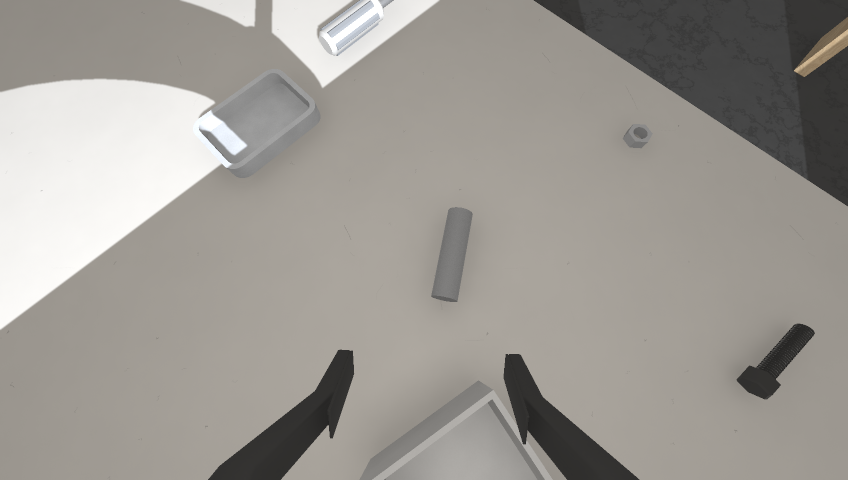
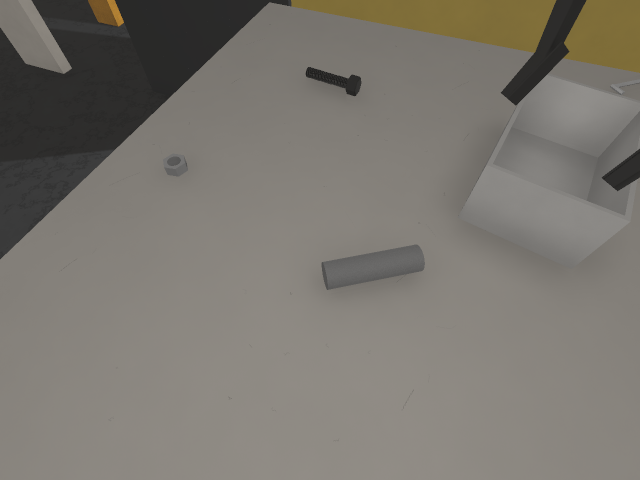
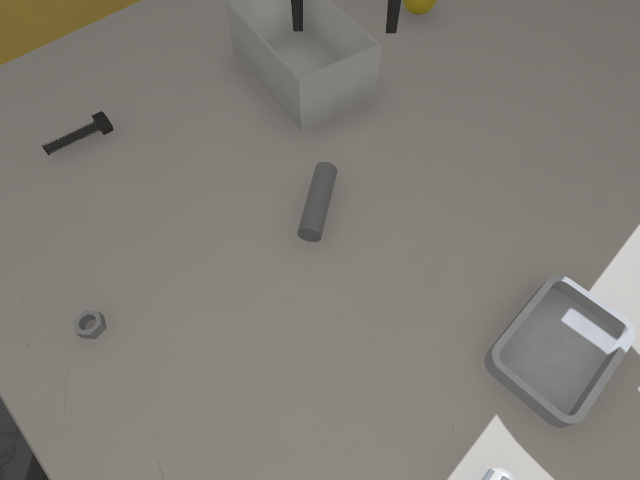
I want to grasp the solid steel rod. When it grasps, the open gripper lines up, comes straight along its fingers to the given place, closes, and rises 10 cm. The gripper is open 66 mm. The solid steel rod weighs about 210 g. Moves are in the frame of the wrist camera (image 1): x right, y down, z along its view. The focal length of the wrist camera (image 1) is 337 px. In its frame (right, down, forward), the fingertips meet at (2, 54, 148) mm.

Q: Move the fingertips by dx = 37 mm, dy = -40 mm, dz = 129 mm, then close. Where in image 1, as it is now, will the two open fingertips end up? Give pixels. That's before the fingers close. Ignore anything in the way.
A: (430, 257) and (511, 258)

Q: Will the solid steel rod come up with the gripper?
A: Yes.

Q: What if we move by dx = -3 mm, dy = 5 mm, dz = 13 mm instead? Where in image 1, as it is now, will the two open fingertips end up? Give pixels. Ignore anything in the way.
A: (353, 362) and (491, 366)

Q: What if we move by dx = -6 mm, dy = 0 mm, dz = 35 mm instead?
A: (355, 338) and (477, 341)
